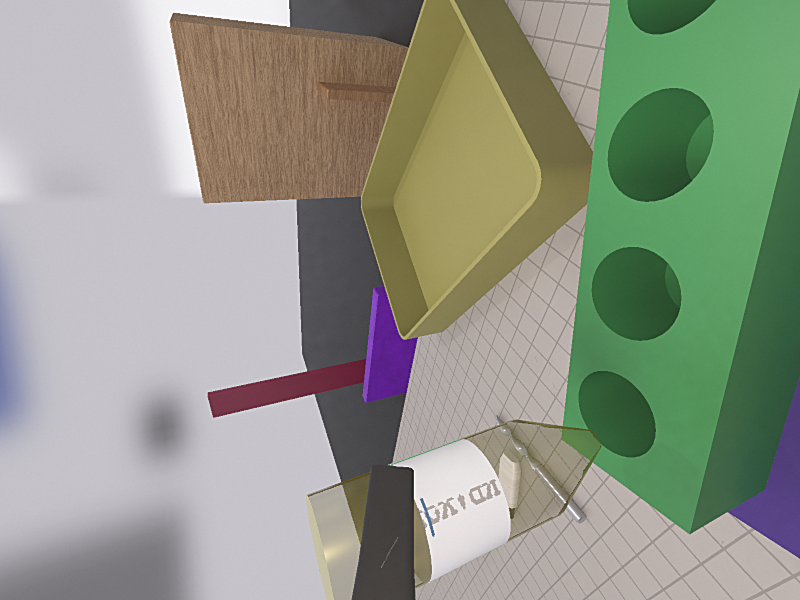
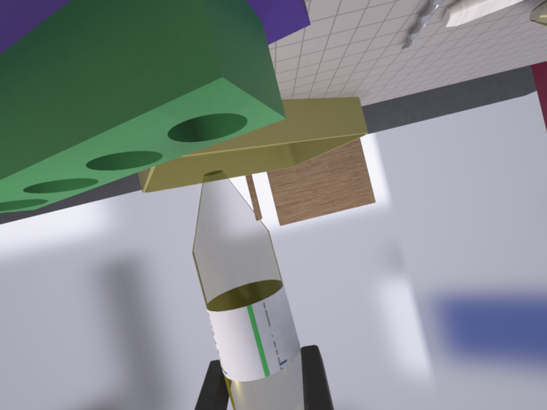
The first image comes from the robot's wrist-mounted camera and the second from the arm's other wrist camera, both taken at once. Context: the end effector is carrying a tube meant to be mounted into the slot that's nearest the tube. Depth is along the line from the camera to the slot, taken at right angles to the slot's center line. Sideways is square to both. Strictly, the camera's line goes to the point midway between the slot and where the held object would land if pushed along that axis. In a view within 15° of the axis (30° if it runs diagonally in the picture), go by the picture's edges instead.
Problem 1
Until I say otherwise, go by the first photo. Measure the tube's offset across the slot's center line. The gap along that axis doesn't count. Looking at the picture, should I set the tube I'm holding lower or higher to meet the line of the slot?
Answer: higher

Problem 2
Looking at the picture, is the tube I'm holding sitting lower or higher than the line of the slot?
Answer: lower

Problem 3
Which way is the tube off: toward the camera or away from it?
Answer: Toward the camera, 3.2 mm.
